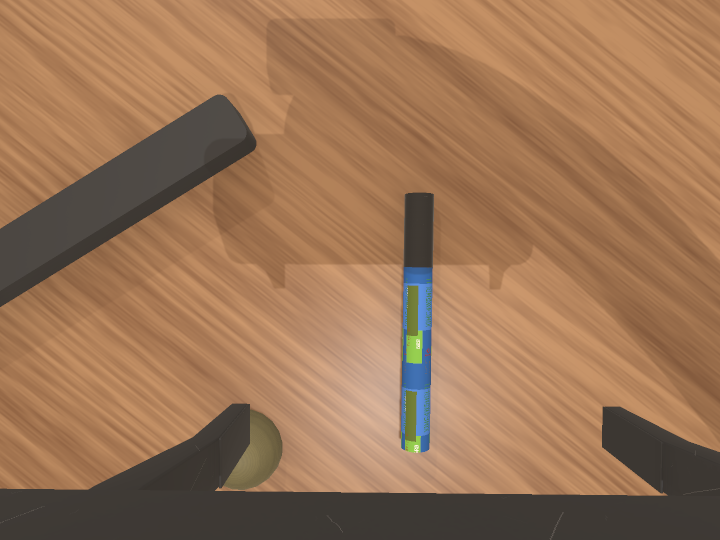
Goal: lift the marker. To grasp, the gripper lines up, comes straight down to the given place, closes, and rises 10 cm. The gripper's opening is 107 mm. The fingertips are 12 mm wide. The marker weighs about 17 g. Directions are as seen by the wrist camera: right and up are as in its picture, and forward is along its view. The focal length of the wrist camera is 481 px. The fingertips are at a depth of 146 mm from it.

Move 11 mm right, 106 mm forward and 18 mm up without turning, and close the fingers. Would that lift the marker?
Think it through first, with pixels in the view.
Open fingertips: (316, 326) and (520, 327)
Their height above the table: 22 mm
Way in: clear.
Between the pads: nothing. They close 6 mm short of it.
Answer: No.
